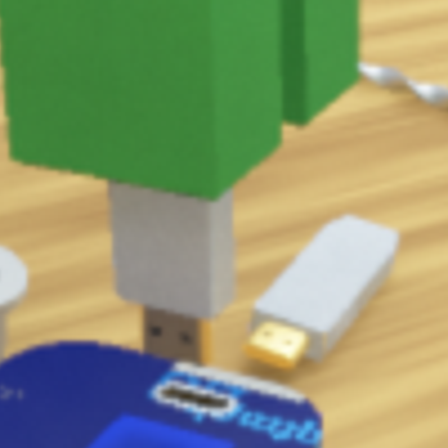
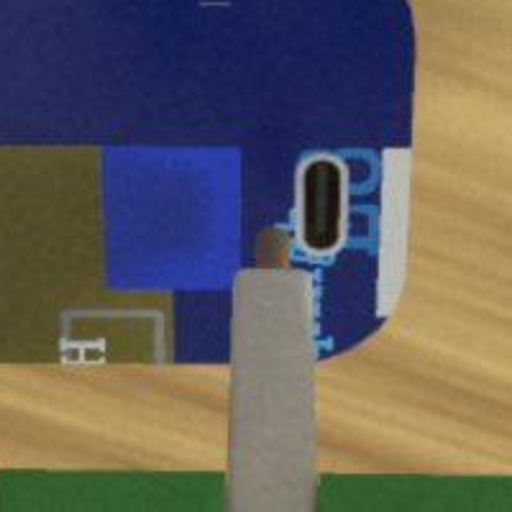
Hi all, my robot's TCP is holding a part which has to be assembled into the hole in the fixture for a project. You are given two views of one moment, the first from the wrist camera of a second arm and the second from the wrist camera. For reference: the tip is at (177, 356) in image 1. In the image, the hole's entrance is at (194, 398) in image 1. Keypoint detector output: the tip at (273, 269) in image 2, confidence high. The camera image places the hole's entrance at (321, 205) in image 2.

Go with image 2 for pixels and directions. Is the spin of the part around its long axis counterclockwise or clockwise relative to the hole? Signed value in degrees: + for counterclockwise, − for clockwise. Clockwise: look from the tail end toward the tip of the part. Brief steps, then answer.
Across its tip, its midline runs from (256, 269) to (290, 269)
Matched to the hole, that would run from (256, 269) to (290, 269)
So it's rolled about 0°
Answer: 0
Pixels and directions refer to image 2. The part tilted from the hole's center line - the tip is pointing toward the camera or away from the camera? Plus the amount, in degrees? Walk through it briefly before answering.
Tip at (273, 269)
20 mm back along its center line: (271, 470)
If it were straight, that would be at (273, 470)
The difference has a component of 0.1 px toward the camera
At about 11.59 px/mm, that's 0.1 / 11.59 = 0.0 mm
Its tail end leans asin(0.0 / 20) = 0° that way
Answer: 0°
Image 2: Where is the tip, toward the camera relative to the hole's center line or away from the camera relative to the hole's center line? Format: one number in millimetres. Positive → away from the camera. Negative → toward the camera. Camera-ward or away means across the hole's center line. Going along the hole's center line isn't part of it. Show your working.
Image 2: tip at (273, 269), hole at (321, 205)
Image 1: tip at (177, 356), hole at (194, 398)
Let g be the gap along the axis, d the offset away from image 2's camera, and s the offset to the right in image 2
s ≈ -3.8 mm
In image 2 it looks 4.6 mm out along the axis: 0.61 g + 0.79 d + 0.02 s = 4.6
In image 1 it looks 4.6 mm out along the axis: 0.86 g - 0.24 d + 0.46 s = 4.6
Solving: g = 7.4 mm, d = 0.2 mm
Answer: +0.2
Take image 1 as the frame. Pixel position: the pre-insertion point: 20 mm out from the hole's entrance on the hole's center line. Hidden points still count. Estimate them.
(188, 237)
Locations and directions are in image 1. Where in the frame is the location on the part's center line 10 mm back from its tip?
(174, 274)
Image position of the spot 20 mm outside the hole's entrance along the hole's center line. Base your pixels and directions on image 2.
(328, 386)
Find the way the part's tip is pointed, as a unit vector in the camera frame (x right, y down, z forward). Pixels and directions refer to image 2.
[0.01, -0.43, 0.90]
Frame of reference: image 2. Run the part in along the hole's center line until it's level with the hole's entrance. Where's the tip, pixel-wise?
(273, 207)
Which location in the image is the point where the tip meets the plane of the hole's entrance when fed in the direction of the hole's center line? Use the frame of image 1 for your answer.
(180, 415)
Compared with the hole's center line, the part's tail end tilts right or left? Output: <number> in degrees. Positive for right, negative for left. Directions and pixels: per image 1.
0
